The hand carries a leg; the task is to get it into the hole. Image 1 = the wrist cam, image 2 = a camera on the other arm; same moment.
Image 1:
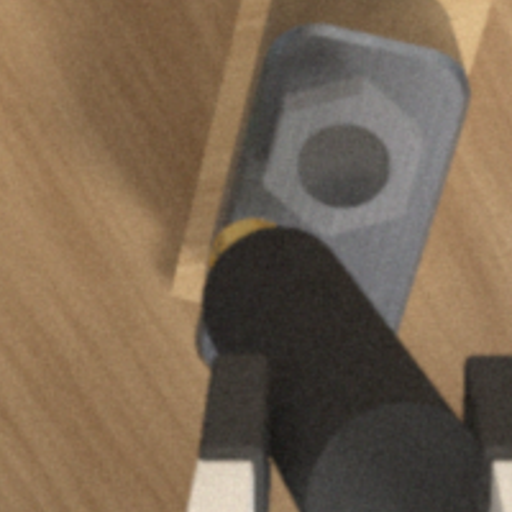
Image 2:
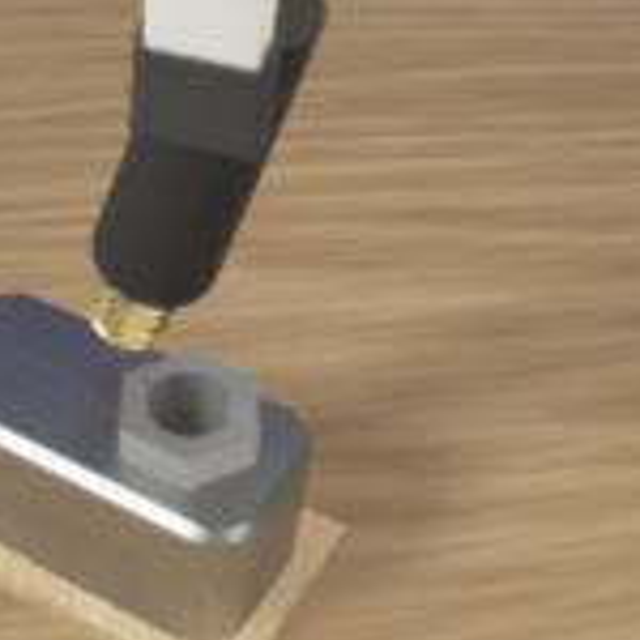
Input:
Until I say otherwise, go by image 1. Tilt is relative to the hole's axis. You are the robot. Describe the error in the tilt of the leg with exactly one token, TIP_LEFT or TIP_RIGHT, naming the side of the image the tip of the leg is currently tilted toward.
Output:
TIP_LEFT
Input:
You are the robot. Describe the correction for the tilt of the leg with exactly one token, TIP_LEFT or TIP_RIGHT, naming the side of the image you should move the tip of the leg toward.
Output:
TIP_RIGHT
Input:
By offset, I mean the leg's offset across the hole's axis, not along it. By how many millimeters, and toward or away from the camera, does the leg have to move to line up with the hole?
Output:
18 mm toward the camera.
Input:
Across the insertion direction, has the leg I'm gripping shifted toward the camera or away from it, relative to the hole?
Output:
It has shifted away from the camera.
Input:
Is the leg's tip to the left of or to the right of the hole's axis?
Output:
Left
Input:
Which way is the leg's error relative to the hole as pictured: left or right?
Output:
Left
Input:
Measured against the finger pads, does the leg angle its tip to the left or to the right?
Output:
Left
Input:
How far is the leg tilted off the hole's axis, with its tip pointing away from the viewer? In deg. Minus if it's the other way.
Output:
16.6
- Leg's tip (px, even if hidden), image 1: (250, 260)
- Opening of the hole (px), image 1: (343, 166)
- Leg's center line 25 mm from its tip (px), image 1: (278, 304)
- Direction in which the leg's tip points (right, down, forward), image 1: [-0.23, -0.04, 0.97]
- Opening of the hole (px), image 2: (190, 403)
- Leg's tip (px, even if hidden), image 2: (129, 315)
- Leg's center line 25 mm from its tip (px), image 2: (158, 245)
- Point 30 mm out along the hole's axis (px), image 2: (200, 277)
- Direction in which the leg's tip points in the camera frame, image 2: [-0.14, 0.52, 0.84]
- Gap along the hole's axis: 3 mm
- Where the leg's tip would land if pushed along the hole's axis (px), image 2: (129, 326)
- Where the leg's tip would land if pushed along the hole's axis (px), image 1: (251, 252)
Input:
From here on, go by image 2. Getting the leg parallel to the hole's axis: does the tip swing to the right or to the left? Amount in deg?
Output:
11.6° right
